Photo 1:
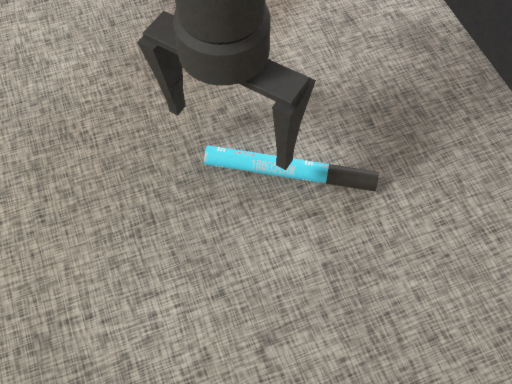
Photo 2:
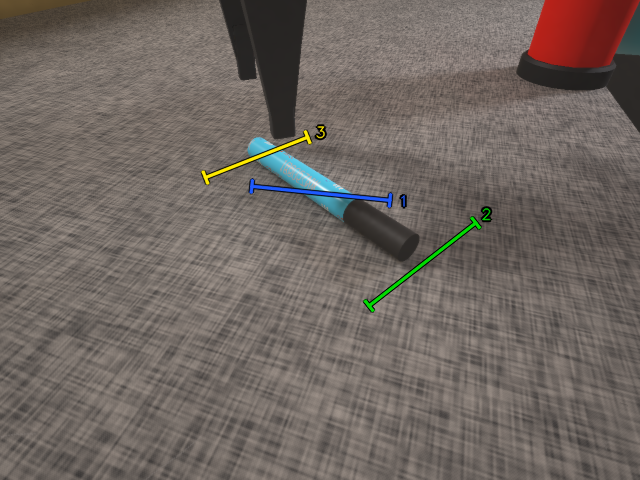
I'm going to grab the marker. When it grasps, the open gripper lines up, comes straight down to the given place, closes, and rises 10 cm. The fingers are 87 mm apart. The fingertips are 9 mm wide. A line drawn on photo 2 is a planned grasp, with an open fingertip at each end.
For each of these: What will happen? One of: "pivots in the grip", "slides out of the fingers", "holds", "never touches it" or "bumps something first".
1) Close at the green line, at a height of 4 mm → never touches it
